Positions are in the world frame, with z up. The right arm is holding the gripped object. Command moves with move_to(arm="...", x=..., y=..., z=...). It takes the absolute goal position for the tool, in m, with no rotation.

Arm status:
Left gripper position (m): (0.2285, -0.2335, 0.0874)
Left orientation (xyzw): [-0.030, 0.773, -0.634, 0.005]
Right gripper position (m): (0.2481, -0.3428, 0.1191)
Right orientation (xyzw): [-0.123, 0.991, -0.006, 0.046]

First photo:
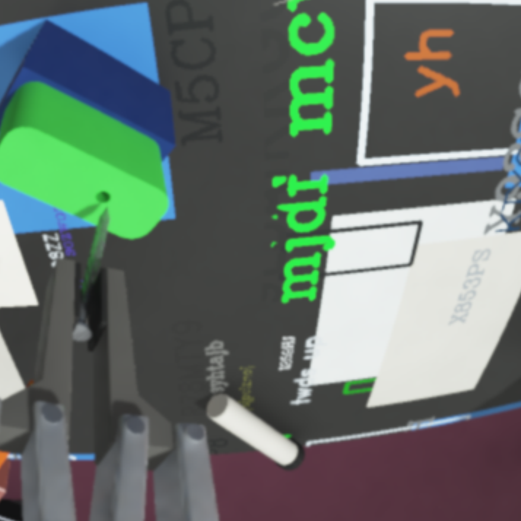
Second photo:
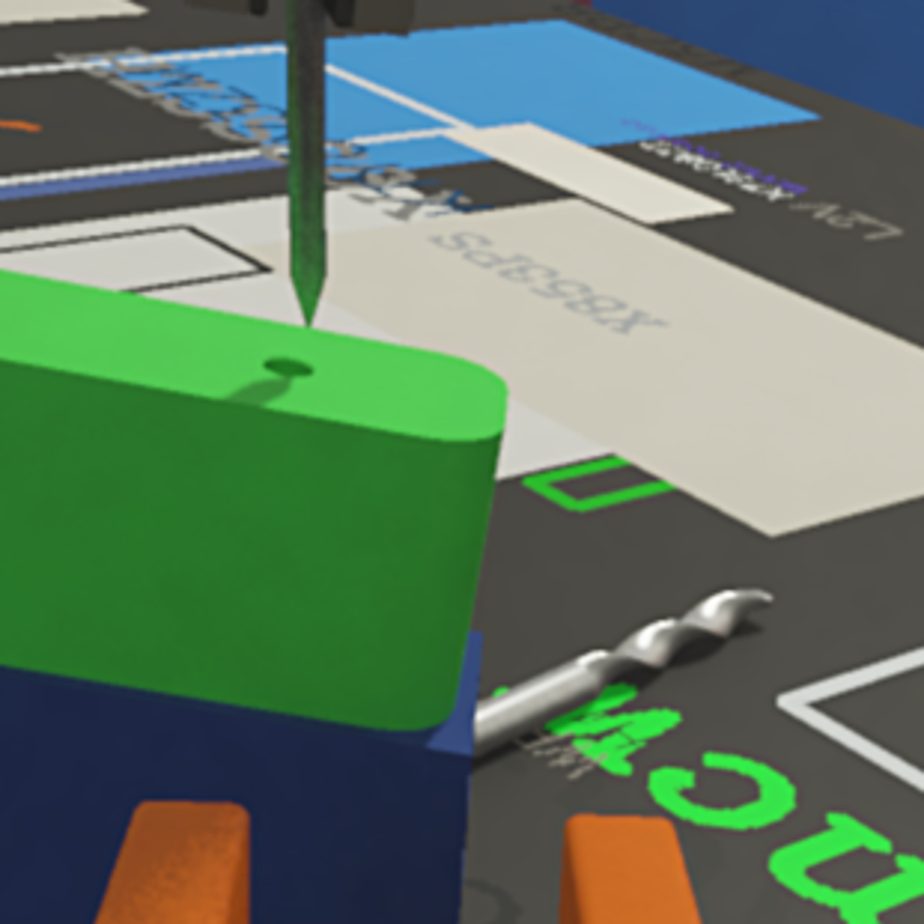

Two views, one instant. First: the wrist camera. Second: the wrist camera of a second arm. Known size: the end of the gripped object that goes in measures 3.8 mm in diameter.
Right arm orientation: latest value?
[-0.123, 0.991, -0.006, 0.046]
